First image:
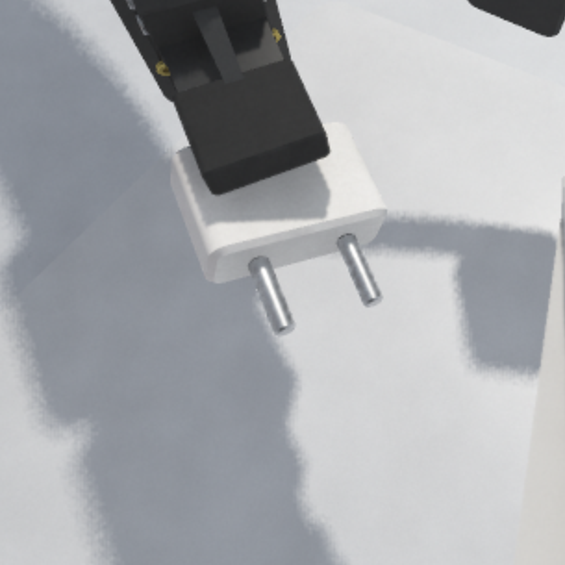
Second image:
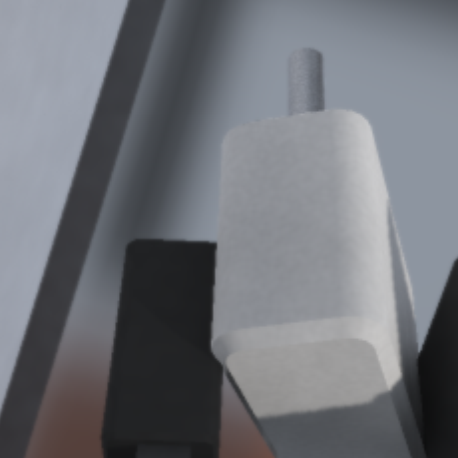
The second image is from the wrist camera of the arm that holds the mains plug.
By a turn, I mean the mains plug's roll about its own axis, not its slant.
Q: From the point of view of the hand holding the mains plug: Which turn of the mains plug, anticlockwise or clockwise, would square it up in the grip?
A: Clockwise
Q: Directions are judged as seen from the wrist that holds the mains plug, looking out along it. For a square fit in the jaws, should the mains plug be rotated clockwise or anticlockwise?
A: Clockwise
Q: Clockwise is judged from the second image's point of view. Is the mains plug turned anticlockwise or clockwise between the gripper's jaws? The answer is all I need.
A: Anticlockwise
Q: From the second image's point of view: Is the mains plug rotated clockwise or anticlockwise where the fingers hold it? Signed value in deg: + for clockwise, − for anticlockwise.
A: -18
